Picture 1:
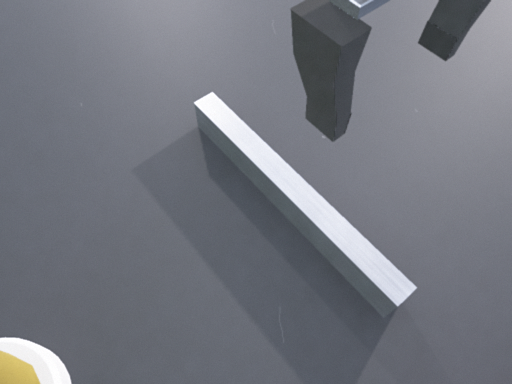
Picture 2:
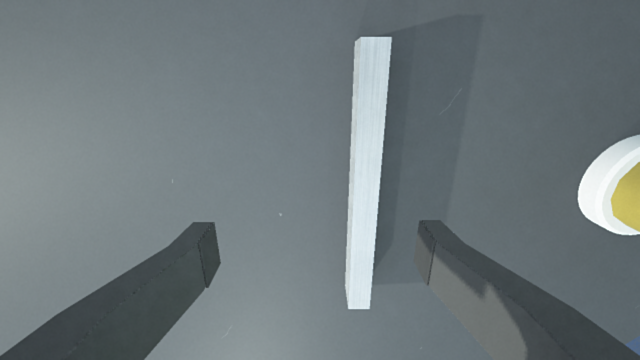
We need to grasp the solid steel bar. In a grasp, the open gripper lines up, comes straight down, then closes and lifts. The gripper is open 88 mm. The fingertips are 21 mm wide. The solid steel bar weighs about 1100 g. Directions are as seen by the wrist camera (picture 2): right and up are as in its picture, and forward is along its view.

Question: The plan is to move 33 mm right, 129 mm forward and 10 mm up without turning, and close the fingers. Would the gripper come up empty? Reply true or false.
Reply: false

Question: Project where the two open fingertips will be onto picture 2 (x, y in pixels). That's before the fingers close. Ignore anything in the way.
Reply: (306, 200) and (403, 199)

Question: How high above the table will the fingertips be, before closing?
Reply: 6 mm

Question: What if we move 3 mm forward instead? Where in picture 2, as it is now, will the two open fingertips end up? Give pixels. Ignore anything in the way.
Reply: (221, 241) and (414, 239)

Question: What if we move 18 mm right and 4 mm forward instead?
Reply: (260, 240) and (451, 239)

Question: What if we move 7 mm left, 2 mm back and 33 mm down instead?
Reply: (200, 320) and (401, 318)

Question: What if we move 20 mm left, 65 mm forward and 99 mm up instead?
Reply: (222, 74) and (352, 73)

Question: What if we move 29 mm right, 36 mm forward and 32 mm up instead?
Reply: (291, 172) and (445, 171)

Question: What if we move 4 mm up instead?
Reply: (217, 233) and (416, 231)

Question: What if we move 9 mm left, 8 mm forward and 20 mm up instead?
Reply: (205, 196) and (392, 195)
